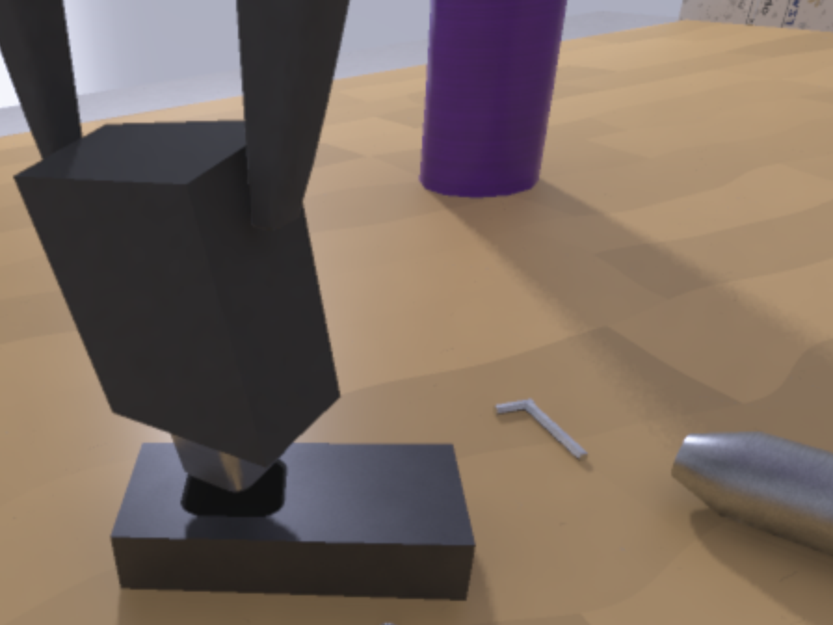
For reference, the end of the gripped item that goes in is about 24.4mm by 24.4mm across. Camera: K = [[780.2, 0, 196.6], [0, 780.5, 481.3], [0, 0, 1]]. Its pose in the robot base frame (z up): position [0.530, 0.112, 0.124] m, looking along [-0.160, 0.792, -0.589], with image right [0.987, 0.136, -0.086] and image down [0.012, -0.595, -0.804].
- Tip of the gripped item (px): (236, 458)
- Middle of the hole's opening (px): (235, 484)
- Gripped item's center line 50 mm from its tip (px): (187, 302)
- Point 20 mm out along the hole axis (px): (230, 427)
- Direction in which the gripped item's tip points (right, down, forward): [0.27, 0.75, 0.61]
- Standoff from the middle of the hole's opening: 11 mm
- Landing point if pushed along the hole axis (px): (238, 487)

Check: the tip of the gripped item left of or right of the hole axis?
Right

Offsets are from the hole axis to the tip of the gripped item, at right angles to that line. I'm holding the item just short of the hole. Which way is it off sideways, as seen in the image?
Right.

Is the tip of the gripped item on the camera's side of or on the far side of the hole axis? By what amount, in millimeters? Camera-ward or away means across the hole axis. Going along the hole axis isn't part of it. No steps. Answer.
Camera's side, 2 mm

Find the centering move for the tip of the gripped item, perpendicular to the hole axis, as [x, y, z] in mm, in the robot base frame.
[-1.2, 1.6, 0.0]

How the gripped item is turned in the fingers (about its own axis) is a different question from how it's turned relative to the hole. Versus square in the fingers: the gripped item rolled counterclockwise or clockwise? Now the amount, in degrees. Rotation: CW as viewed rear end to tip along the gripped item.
Counterclockwise, 1°

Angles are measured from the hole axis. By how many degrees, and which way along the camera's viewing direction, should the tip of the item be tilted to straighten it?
3° toward the camera

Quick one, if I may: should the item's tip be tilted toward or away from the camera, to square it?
Toward

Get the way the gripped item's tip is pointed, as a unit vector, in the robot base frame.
[0.18, 0.08, -0.98]

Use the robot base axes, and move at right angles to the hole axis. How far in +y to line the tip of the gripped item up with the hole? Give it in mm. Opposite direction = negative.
2

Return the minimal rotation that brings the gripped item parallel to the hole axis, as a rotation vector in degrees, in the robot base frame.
[-4, 10, 0]
